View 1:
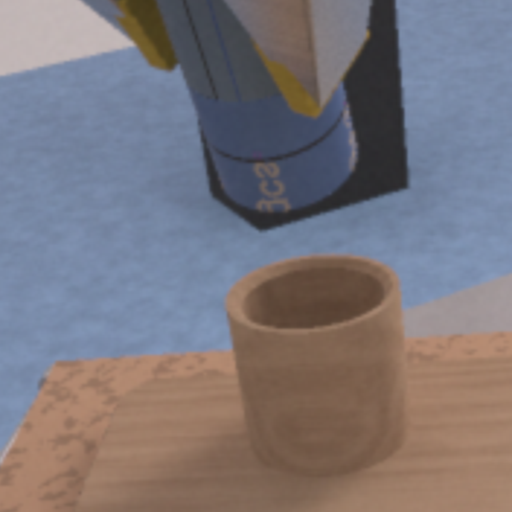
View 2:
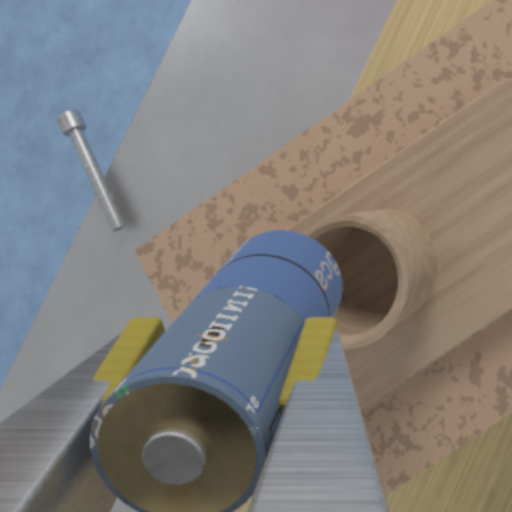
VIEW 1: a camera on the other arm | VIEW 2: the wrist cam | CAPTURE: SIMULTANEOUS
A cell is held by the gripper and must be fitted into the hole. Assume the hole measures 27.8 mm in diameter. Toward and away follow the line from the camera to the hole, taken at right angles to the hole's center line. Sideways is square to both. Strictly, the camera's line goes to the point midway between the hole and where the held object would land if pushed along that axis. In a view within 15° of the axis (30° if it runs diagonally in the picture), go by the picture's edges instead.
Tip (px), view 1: [288, 163]
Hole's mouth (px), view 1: [312, 290]
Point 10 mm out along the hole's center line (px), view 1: [306, 243]
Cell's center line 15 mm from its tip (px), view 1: [269, 98]
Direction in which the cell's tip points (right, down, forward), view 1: [0.18, 0.59, 0.79]
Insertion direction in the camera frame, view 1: [0.10, 0.84, 0.53]
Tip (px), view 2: [285, 283]
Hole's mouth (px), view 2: [344, 281]
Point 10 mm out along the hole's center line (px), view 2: [329, 288]
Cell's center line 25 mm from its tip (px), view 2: [242, 350]
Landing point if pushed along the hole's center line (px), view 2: [327, 268]
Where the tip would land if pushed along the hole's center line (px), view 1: [303, 279]
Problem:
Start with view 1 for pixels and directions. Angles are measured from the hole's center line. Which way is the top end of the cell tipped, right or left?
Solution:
It's tipped left.
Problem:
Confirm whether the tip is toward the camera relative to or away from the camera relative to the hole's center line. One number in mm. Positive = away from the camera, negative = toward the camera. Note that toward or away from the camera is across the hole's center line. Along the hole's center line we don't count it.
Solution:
6
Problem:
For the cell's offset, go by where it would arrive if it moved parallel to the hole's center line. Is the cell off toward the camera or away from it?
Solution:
away
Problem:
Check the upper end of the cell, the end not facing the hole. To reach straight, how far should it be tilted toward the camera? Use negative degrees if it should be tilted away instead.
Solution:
-20°
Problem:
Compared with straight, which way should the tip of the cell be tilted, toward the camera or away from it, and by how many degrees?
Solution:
Toward the camera, 20°
